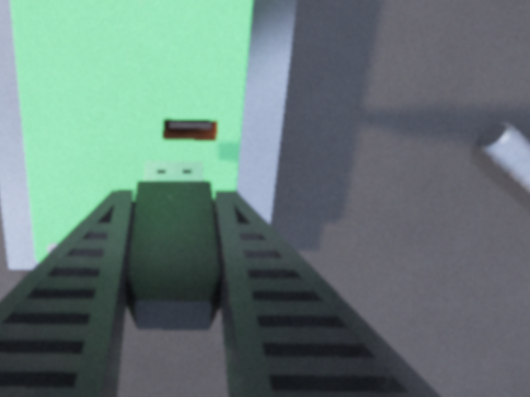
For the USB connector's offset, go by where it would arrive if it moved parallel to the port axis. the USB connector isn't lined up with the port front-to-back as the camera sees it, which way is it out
back, away from the camera
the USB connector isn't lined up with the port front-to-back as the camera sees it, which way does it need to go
forward, toward the camera
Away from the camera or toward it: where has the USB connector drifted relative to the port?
Away from it
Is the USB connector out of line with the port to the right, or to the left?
left
